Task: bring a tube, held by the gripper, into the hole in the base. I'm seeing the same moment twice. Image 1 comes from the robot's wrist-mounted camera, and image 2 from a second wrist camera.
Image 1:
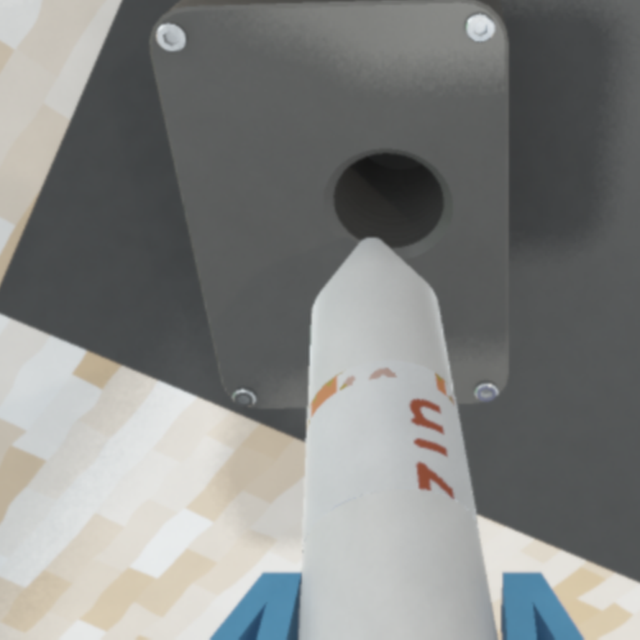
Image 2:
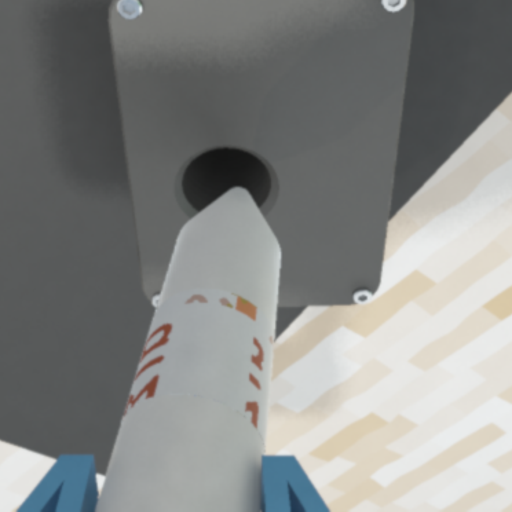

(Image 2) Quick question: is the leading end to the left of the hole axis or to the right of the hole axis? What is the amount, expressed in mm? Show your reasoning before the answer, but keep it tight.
Leading end at (238, 196), hole at (226, 189)
Gap along the axis ≈ 9.2 mm
Pushed straight in, it lands at (237, 175)
Its miss has a component of 11.6 px to the right
Scale that way ≈ 3.78 px/mm
Offset = 11.6 / 3.78 = 3.1 mm
Answer: 3.1 mm right

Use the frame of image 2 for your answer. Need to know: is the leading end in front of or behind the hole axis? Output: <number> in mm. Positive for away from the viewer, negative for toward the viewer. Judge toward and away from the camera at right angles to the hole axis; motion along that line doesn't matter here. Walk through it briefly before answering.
Image 2: leading end at (238, 196), hole at (226, 189)
Image 1: leading end at (371, 249), hole at (388, 206)
Let g be the gap along the axis, d the offset away from image 2's camera, and s the offset to the right in image 2
s ≈ 3.1 mm
In image 2 it looks 1.9 mm out along the axis: 0.61 g + 0.79 d - 0.01 s = 1.9
In image 1 it looks 9.1 mm out along the axis: 0.52 g - 0.84 d + 0.16 s = 9.1
Solving: g = 9.1 mm, d = -4.6 mm
Answer: -4.6

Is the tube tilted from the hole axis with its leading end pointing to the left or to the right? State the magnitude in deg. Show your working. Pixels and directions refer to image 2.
Leading end at (238, 196)
50 mm back along its center line: (208, 358)
If it were straight, that would be at (244, 368)
The difference has a component of 36.5 px to the left
At about 5.51 px/mm, that's 36.5 / 5.51 = 6.6 mm
Its tail end leans asin(6.6 / 50) = 8° that way, so its leading end points to the right
Answer: 8° right

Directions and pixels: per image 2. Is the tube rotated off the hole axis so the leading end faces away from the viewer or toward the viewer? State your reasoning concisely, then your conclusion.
If it were straight, the tube would be seen about 38° from end-on
It's seen about 36° from end-on
Its tail end leans 38 - 36 = 2° toward the viewer, so its leading end points away from the viewer
Answer: Away
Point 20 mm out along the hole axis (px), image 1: (380, 260)
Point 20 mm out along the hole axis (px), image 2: (227, 240)
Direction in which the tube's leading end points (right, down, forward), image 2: [0.14, -0.45, 0.88]
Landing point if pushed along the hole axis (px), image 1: (375, 225)
